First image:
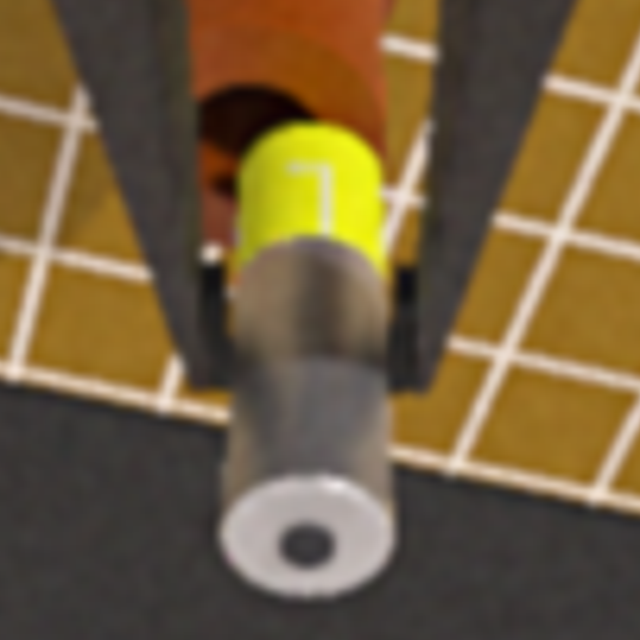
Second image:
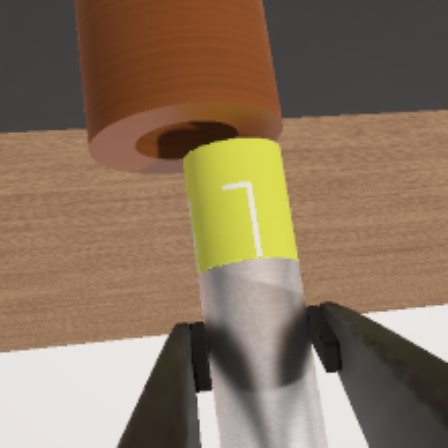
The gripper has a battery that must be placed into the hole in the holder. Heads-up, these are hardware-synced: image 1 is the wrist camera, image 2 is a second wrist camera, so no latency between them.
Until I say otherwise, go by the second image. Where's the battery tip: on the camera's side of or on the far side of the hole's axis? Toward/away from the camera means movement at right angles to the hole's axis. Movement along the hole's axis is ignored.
far side
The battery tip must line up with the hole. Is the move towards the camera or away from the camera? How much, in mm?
4 mm towards
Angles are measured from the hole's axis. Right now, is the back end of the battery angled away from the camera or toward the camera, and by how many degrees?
Away from the camera, 2 degrees
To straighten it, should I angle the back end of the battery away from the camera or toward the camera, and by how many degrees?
Toward the camera, 2 degrees
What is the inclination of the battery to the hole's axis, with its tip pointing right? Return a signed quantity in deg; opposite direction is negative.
0
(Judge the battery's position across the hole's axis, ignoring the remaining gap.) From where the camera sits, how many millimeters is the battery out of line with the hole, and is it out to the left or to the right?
6 mm, to the right
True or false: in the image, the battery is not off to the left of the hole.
True
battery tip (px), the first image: (311, 181)
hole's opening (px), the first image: (250, 143)
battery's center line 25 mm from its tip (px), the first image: (309, 343)
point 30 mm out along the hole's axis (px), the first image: (241, 332)
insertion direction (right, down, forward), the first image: [0.03, -0.66, 0.75]
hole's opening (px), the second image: (186, 141)
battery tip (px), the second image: (231, 152)
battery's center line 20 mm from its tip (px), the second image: (250, 286)
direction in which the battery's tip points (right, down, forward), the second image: [-0.15, -0.94, 0.29]
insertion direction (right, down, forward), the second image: [-0.15, -0.94, 0.32]
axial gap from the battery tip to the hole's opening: 1 mm
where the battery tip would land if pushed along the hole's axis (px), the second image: (229, 144)
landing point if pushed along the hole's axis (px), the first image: (311, 173)
